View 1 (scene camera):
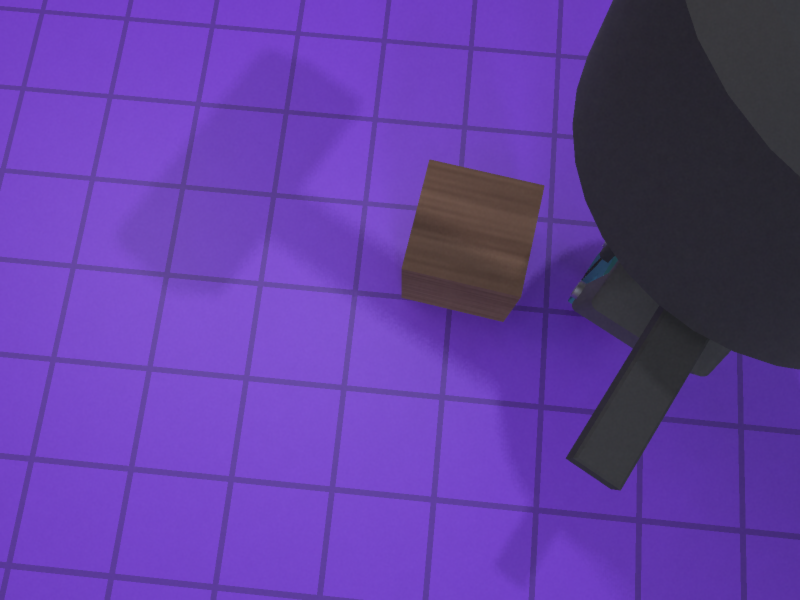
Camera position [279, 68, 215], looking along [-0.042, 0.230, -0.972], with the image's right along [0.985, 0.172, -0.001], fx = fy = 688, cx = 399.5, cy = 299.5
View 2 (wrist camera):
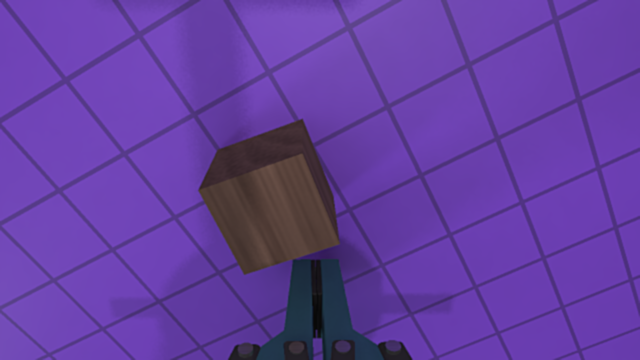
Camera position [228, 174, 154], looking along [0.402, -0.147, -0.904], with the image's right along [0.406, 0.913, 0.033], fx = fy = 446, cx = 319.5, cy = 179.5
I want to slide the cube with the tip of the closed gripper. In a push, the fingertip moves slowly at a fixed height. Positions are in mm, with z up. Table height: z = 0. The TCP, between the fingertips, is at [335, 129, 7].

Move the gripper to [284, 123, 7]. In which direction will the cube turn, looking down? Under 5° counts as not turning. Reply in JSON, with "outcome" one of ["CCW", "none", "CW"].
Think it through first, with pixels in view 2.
The push goes from [315, 280] to [241, 185].
In view 2, it goes mostly up.
The center of mass is at [274, 193]. Projected to the push's height, it's at [276, 181].
The push's line passes left of the center of mass.
Pushing up, left of the center of mass, turns it clockwise.
Answer: {"outcome": "CW"}

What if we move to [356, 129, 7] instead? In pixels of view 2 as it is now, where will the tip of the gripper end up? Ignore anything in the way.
[336, 317]
